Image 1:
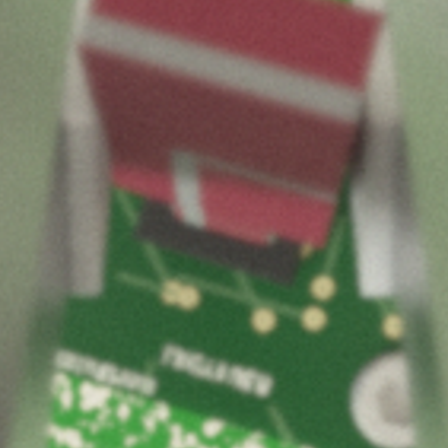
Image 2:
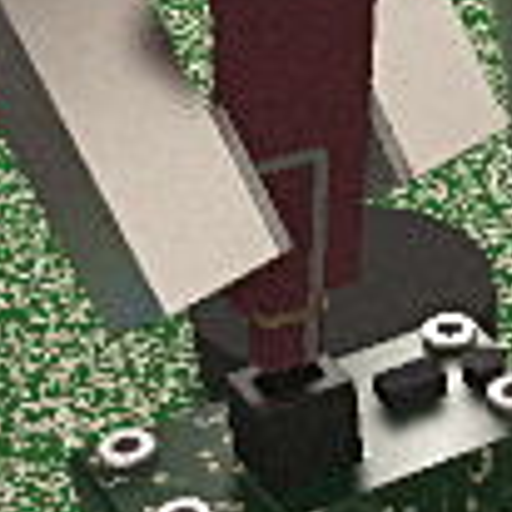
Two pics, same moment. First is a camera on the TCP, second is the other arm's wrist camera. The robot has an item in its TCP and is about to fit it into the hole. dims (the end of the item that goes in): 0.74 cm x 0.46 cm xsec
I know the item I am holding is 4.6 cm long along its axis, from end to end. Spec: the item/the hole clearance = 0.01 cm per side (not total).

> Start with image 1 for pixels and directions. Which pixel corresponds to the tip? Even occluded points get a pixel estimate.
[230, 201]
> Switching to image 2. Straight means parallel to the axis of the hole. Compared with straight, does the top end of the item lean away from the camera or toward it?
toward
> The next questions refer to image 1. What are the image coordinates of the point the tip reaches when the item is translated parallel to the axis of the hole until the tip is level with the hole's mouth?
[230, 200]
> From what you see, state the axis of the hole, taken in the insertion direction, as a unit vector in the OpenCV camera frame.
[0.02, 0.15, 0.99]
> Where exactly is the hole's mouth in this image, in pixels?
[230, 201]
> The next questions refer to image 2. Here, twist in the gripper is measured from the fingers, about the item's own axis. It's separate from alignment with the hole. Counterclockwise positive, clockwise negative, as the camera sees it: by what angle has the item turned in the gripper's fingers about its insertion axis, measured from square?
-16.5°
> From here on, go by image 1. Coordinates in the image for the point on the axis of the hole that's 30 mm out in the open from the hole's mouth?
[229, 211]
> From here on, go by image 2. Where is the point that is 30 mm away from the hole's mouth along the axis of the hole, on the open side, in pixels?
[253, 121]
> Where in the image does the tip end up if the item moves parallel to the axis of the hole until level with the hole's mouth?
[287, 377]
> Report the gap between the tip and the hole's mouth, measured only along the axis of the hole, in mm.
3.0
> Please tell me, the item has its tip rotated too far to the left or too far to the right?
Too far to the left.
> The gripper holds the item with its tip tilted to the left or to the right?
The tip is tilted to the left.
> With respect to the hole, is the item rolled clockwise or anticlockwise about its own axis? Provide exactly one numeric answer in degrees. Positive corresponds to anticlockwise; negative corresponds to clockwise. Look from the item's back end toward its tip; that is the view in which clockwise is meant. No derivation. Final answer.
0.0
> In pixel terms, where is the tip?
[284, 354]
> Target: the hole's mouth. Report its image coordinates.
[288, 377]
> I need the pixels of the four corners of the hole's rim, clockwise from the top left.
[246, 378], [309, 356], [329, 376], [266, 399]
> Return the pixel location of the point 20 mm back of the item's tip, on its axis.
[288, 202]
